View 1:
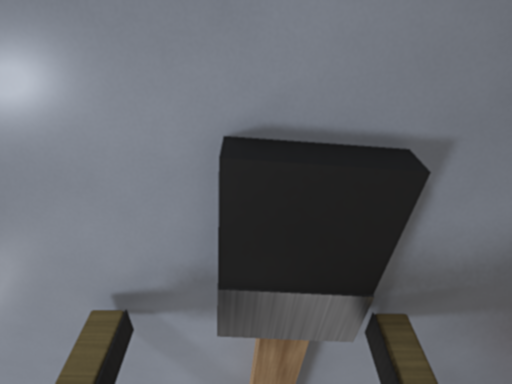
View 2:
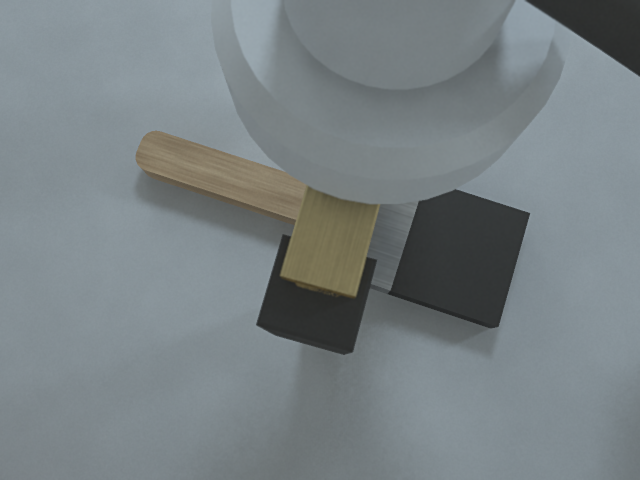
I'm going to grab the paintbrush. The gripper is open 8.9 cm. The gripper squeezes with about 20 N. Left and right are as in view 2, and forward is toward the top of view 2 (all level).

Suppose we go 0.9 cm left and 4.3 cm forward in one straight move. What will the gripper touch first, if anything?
The paintbrush
